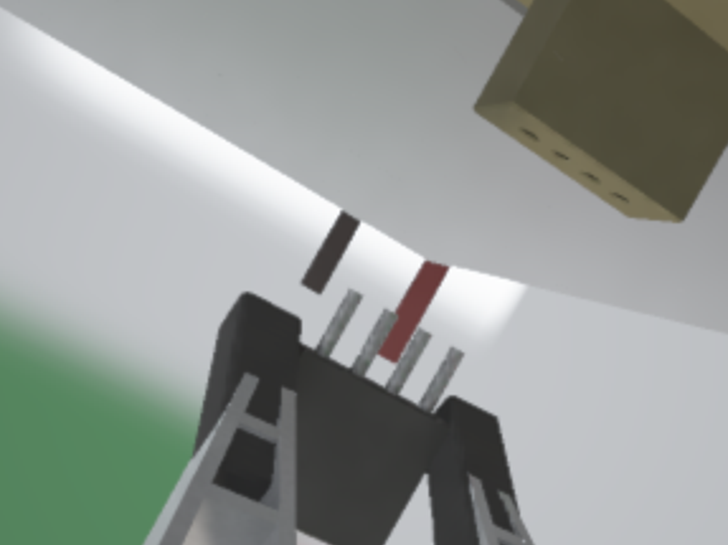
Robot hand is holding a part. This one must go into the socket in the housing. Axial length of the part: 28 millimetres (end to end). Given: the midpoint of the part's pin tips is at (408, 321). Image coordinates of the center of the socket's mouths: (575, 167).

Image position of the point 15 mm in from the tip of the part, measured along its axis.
(348, 427)
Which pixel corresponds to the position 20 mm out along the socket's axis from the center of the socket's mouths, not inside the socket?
(495, 306)
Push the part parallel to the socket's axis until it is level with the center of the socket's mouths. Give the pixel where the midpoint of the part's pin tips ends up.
(518, 127)
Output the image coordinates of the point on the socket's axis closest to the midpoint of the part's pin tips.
(468, 355)
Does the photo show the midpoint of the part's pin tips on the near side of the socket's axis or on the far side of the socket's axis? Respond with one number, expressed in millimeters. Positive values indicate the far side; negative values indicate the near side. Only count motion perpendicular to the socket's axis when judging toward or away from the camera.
-4
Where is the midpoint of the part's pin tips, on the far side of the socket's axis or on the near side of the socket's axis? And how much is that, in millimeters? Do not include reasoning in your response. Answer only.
4 mm to the near side
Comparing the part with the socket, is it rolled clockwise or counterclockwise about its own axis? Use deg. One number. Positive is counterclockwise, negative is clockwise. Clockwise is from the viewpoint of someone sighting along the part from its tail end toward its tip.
0.0
